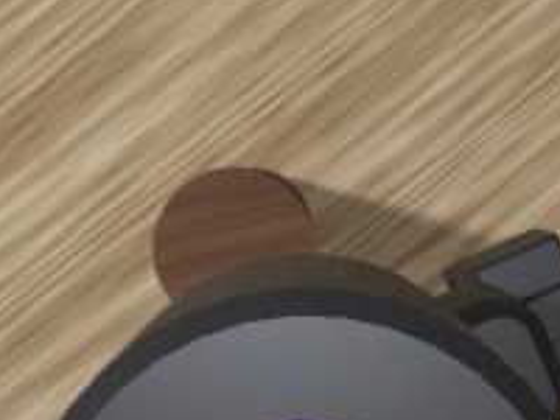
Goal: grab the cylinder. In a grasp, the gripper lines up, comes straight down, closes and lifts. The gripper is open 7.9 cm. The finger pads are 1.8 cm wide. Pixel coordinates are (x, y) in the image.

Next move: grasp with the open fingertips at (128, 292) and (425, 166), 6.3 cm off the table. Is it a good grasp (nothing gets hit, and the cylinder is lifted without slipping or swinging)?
Yes.
